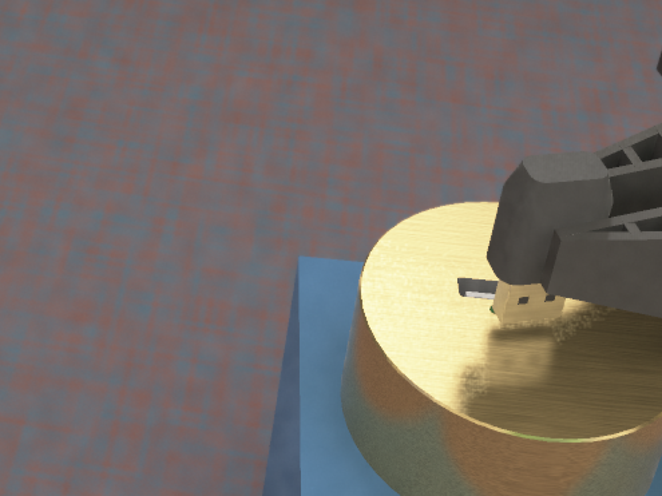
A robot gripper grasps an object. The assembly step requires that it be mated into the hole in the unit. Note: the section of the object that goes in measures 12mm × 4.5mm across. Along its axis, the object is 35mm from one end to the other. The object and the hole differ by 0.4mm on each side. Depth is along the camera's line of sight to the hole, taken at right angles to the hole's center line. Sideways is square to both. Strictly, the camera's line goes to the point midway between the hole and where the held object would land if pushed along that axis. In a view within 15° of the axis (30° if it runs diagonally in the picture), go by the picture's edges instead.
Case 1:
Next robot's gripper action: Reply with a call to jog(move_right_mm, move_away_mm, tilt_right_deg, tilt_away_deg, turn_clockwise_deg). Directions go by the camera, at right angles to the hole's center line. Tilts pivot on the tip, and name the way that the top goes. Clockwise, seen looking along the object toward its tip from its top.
jog(-7.1, 6.1, 0, 0, 15)
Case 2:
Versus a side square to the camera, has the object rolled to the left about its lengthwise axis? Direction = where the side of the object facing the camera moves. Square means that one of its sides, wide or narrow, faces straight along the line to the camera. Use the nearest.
No
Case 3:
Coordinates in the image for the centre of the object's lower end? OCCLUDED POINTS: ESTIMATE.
(525, 312)
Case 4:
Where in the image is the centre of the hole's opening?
(491, 289)
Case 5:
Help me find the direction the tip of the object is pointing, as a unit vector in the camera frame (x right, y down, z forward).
[-0.05, 0.84, 0.54]
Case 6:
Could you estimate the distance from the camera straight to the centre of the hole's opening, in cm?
30.2 cm
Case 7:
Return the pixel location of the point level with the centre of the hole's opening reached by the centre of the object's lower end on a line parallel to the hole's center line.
(523, 322)
